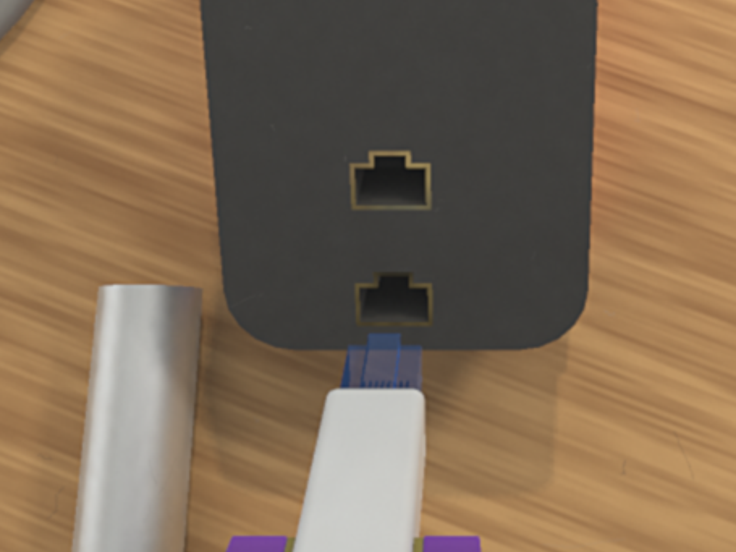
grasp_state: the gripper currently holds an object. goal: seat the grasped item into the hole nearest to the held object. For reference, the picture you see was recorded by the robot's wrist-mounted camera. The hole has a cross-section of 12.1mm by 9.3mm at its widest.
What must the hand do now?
It's lined up and straight, so push it straight in.
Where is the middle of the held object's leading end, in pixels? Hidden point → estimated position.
[385, 362]
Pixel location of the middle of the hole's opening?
[394, 304]
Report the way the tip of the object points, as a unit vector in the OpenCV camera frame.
[0.00, -0.30, 0.95]
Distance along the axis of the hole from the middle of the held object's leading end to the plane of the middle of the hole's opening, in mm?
16.9 mm
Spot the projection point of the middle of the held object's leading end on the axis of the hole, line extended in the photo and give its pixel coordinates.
[385, 362]
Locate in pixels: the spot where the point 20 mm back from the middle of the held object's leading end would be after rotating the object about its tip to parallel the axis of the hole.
[373, 445]
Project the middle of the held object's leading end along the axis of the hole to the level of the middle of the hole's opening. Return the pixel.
[393, 304]
